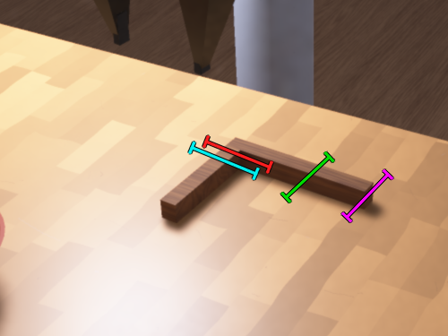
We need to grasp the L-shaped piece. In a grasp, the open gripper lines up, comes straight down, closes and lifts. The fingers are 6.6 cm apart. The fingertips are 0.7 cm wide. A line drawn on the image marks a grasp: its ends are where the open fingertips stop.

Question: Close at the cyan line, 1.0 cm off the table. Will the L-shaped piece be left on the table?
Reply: No.
